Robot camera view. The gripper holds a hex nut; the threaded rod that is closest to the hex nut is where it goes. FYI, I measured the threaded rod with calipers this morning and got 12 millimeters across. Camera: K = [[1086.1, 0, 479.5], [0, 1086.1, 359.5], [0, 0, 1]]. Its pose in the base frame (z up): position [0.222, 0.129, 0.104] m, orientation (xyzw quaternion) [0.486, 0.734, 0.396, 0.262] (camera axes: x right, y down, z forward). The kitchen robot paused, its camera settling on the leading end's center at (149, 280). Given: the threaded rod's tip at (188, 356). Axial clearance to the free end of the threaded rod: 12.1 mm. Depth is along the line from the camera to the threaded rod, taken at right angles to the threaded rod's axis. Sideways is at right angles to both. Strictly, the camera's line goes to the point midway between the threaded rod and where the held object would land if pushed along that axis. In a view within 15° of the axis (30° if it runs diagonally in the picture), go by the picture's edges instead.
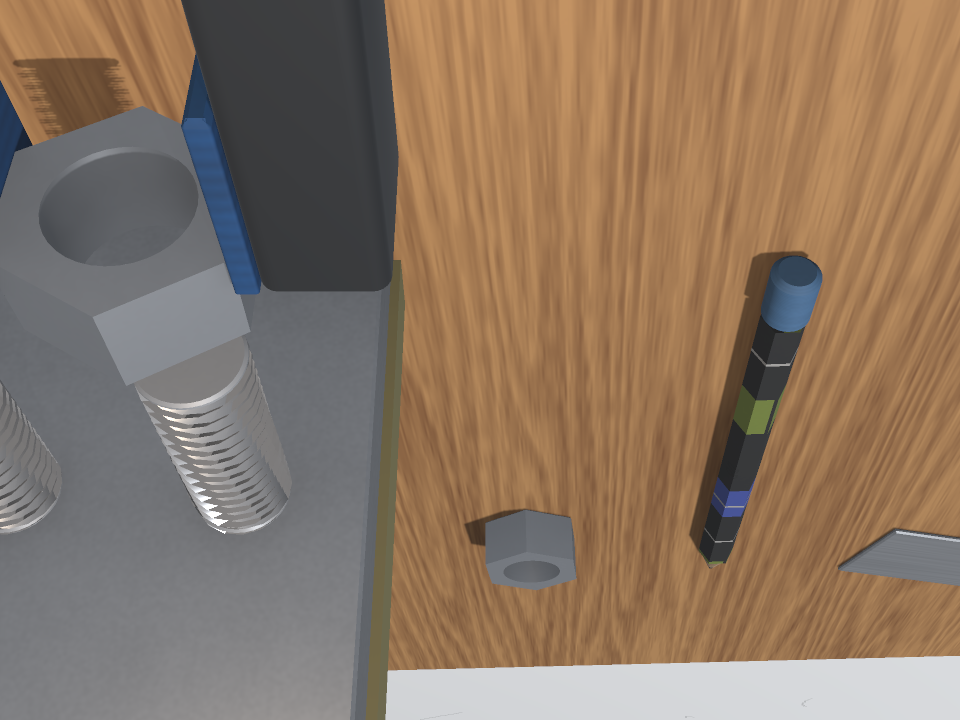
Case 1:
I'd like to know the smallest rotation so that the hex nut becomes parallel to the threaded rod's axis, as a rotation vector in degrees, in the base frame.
[0, -1, 1]
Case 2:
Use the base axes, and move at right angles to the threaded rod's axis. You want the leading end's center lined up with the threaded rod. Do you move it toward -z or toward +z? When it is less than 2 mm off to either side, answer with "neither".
neither
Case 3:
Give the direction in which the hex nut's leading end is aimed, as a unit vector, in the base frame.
[0.93, 0.37, -0.01]
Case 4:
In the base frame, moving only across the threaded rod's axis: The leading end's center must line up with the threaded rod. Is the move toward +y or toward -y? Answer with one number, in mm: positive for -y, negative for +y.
-1
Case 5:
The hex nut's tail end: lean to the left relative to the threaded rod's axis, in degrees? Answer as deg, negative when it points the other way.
-1
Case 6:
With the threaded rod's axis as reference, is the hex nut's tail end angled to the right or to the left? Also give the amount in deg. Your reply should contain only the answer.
Right, 1°
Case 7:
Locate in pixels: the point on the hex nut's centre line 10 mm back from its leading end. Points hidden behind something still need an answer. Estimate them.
(119, 205)
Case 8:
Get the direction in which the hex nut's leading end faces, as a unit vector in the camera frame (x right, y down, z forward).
[-0.02, 0.54, 0.84]
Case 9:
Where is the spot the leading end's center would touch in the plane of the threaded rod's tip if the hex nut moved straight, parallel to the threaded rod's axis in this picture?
(180, 356)
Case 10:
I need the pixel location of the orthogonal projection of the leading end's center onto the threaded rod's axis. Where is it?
(157, 280)
